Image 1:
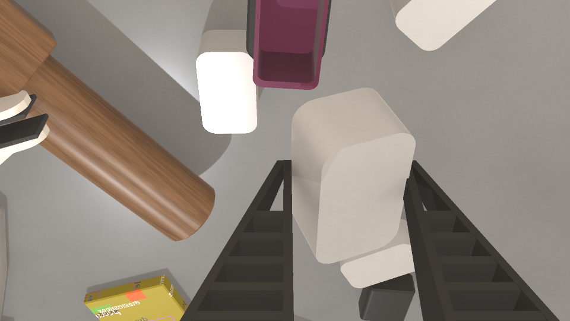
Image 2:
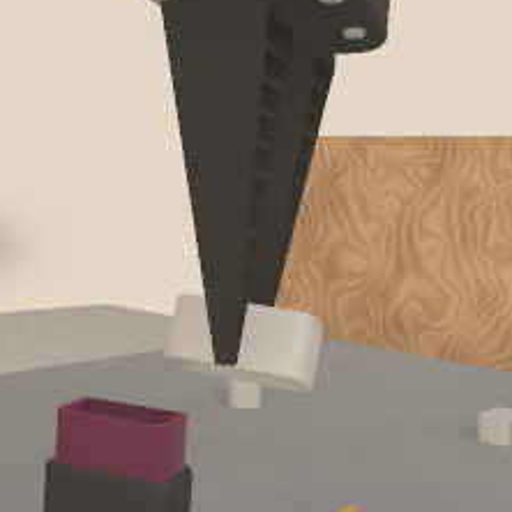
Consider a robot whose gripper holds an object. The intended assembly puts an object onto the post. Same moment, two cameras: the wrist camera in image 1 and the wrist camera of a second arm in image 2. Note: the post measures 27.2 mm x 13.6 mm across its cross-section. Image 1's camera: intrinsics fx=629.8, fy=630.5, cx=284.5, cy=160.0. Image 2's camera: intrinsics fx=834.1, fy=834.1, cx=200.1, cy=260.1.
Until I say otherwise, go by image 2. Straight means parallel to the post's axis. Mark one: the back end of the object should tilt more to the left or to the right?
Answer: left

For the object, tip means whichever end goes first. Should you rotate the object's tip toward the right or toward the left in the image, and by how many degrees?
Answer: Toward the right, 9.5°

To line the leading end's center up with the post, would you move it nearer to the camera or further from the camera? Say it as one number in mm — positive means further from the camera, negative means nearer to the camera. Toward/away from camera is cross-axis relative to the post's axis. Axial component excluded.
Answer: -0.8

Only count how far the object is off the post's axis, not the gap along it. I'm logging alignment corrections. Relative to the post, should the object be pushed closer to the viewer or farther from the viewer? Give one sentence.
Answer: It should be pushed closer to the viewer.

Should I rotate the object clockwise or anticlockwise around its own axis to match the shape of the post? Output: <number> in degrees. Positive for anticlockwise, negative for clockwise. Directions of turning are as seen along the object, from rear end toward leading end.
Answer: -4.0

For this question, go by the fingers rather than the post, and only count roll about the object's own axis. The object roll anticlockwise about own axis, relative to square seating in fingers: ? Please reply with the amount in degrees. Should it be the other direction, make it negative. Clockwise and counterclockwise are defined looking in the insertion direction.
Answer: -0.6

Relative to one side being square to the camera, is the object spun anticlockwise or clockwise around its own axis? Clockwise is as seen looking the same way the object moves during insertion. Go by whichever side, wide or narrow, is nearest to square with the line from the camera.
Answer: clockwise

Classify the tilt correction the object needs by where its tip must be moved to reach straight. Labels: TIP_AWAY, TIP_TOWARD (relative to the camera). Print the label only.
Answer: TIP_AWAY

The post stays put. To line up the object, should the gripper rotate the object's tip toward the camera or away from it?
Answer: Rotate the tip 19.5° away from the camera.

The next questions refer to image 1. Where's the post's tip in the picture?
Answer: (290,30)

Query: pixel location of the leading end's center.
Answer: (332,155)

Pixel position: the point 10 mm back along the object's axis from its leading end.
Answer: (353,188)

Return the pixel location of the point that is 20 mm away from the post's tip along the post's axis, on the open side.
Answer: (290,88)

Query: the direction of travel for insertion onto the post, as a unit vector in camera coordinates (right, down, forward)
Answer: [0.00, -0.65, 0.76]

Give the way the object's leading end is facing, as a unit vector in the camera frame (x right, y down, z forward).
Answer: [-0.36, -0.64, 0.67]

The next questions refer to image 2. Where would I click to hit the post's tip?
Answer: (122,411)

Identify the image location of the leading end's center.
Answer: (237,374)

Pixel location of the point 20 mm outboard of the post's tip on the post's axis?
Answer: (127,322)

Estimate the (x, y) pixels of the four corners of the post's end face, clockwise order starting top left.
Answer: (53,408), (84,396), (190,413), (165,427)

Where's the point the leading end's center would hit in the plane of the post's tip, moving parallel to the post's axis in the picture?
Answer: (234,416)

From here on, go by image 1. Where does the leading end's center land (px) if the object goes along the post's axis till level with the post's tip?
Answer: (329,126)

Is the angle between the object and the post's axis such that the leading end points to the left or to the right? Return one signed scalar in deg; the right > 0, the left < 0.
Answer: -21.1

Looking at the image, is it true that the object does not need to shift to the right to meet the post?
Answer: Yes
